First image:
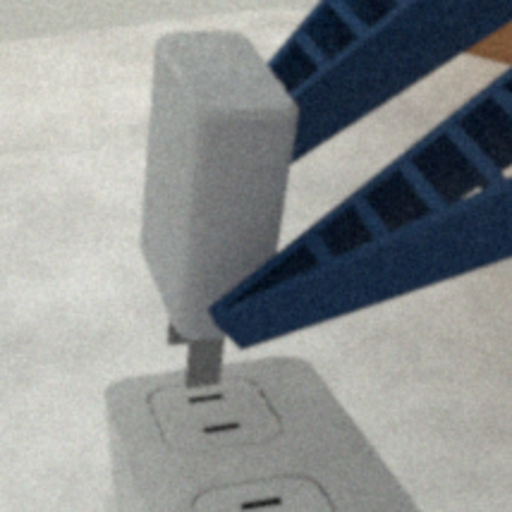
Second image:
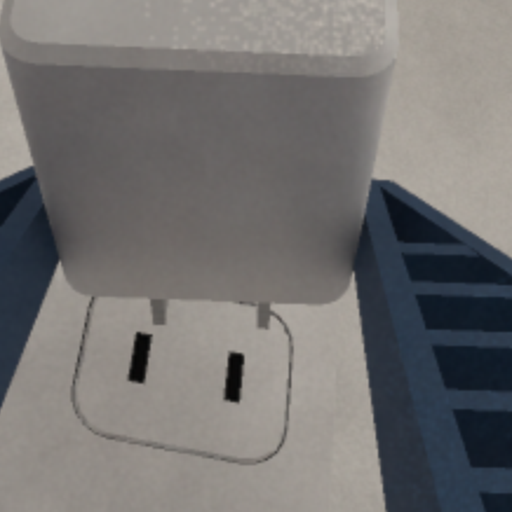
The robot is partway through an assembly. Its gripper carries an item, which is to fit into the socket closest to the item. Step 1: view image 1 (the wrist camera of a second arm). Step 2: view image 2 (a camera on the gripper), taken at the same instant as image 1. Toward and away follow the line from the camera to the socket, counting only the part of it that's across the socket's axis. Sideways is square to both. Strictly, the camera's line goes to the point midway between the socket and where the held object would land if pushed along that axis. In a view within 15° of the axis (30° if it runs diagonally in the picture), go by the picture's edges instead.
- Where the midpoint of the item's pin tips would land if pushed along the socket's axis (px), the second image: (191, 342)
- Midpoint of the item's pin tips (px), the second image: (212, 304)
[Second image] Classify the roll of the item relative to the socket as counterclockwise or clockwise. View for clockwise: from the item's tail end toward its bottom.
Counterclockwise
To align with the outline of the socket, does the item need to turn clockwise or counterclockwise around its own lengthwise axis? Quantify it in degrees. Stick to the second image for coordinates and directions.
3.5° clockwise
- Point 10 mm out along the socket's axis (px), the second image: (207, 334)
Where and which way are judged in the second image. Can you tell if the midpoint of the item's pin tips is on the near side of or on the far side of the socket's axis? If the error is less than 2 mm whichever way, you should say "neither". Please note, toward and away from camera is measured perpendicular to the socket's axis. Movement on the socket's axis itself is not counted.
Far side
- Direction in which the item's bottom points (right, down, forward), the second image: [-0.04, 0.57, 0.82]
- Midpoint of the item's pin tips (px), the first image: (192, 363)
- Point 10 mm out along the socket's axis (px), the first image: (211, 366)
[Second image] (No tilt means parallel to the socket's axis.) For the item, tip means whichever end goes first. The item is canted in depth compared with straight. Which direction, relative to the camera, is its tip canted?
Away from the camera
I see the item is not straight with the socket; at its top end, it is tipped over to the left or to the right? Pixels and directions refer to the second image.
It is tipped to the left.
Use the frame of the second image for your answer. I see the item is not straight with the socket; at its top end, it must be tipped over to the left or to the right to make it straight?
It must be tipped to the right.
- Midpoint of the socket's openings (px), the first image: (213, 412)
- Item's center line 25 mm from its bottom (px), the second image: (209, 205)
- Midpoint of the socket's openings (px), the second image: (187, 367)
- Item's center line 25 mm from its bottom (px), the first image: (203, 254)
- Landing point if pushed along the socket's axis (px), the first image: (195, 415)
